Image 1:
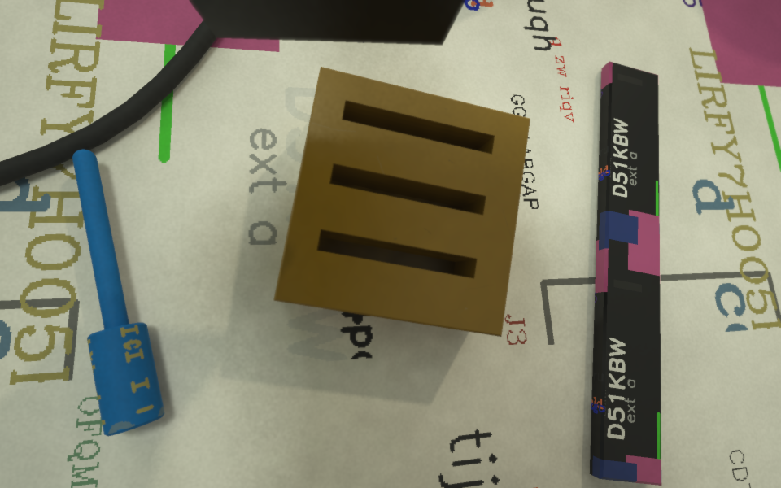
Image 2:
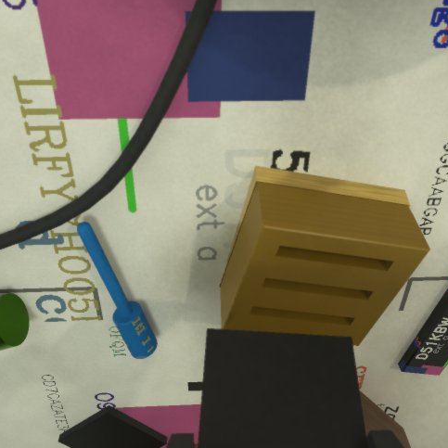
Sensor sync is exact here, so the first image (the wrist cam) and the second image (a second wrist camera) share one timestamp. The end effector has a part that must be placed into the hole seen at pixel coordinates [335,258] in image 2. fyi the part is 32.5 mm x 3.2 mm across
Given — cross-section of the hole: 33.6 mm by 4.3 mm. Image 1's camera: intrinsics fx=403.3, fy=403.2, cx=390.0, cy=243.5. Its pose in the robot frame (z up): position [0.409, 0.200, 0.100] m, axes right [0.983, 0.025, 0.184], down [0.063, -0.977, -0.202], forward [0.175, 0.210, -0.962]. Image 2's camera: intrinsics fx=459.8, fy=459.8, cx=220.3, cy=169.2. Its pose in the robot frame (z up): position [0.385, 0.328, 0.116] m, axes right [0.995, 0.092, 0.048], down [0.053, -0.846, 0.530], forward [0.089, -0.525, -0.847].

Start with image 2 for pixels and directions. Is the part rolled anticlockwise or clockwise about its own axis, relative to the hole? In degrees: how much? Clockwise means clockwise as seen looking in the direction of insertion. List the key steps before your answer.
Across its leading end, its midline runs from (206, 330) to (350, 339)
Matched to the hole, that would run from (208, 324) to (345, 345)
So it's rolled about 11° anticlockwise
Final answer: anticlockwise, 11°
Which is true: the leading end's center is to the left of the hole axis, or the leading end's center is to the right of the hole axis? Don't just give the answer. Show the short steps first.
Leading end at (278, 335), hole at (335, 258)
Gap along the axis ≈ 25.7 mm
Pushed straight in, it lands at (266, 249)
Its miss has a component of 65.1 px to the left
Scale that way ≈ 3.69 px/mm
Offset = 65.1 / 3.69 = 17.6 mm
Final answer: left
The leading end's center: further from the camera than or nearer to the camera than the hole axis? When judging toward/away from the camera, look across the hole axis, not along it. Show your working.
Image 2: leading end at (278, 335), hole at (335, 258)
Image 1: leading end at (332, 30), hole at (420, 127)
Let g be the gap along the axis, d the offset away from image 2's camera, and s the offset to the right in image 2
s ≈ -17.7 mm
In image 2 it looks 13.6 mm out along the axis: 0.78 g + 0.62 d + 0.05 s = 13.6
In image 1 it looks 4.3 mm out along the axis: 0.43 g - 0.6 d + 0.68 s = 4.3
Solving: g = 25.6 mm, d = -8.9 mm
Final answer: nearer
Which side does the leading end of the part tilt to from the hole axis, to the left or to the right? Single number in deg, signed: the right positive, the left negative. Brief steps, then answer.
Leading end at (278, 335)
20 mm back along its center line: (281, 433)
If it were straight, that would be at (290, 428)
The difference has a component of 11.2 px to the left
At about 5.12 px/mm, that's 11.2 / 5.12 = 2.2 mm
Its back end leans asin(2.2 / 20) = 6° that way, so its leading end points to the right
Final answer: 6
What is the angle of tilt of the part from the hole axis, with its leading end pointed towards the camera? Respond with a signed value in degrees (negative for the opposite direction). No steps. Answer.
7
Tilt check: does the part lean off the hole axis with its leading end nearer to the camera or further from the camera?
nearer
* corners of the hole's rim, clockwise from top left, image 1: (345, 100), (494, 135), (492, 154), (341, 119)
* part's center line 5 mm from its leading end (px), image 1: (330, 13)
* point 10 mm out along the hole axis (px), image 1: (433, 108)
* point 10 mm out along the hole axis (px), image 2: (343, 288)
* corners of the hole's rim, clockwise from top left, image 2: (279, 245), (394, 261), (387, 271), (275, 256)
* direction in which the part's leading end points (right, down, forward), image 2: [0.05, -0.73, 0.68]
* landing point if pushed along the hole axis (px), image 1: (329, 106)
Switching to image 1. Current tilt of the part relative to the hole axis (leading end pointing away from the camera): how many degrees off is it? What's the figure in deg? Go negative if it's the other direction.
9
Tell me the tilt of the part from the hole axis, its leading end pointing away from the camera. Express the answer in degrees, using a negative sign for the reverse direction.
9
